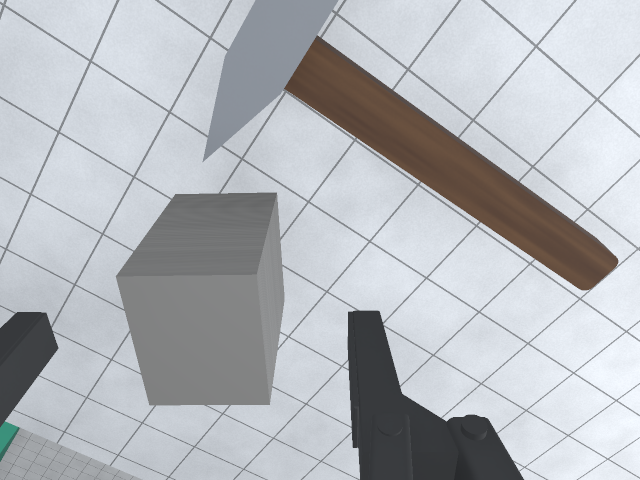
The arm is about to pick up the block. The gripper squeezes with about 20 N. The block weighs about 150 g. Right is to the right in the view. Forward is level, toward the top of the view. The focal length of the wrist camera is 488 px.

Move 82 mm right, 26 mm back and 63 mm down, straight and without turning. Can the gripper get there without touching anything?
No.

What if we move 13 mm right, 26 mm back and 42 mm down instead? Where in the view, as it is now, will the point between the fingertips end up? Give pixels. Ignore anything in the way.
(271, 313)

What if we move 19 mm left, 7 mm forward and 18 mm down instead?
(144, 271)

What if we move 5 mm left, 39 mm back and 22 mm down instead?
(214, 381)

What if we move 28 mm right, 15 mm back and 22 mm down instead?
(311, 325)
